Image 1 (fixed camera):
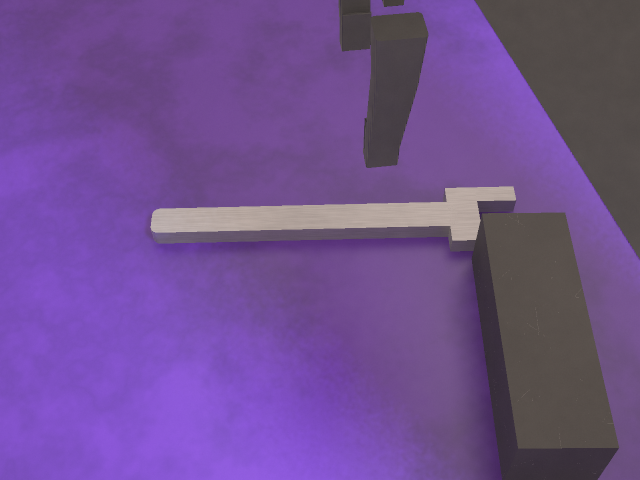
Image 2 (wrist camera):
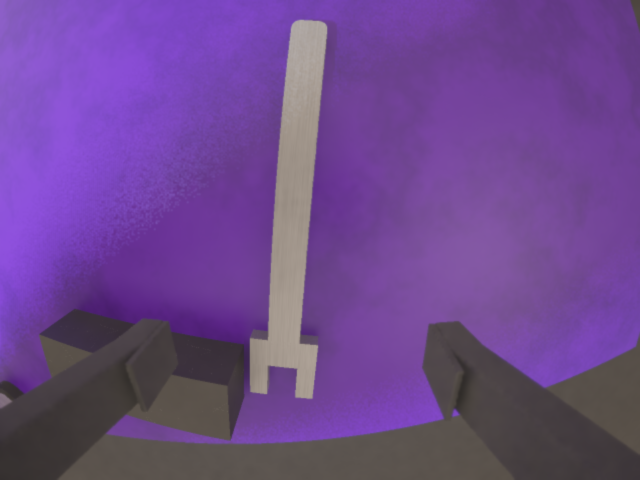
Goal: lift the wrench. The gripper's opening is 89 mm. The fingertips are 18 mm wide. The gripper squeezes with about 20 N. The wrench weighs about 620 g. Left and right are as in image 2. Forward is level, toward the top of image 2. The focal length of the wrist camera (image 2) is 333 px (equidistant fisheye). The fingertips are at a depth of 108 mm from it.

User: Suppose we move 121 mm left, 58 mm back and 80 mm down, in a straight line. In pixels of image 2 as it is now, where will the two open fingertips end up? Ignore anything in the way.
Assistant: [91, 338] and [193, 350]

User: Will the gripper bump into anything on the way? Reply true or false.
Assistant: true
